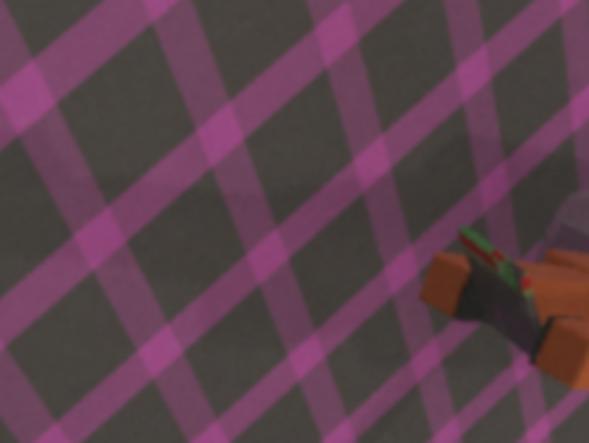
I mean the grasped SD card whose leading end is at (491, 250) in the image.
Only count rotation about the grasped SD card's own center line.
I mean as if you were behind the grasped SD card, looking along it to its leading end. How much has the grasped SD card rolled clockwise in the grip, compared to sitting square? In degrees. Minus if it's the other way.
-9

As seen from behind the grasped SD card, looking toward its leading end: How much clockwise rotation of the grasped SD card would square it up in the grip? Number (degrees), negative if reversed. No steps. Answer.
9

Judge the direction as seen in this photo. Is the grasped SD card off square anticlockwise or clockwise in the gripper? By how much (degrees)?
Clockwise, 9°
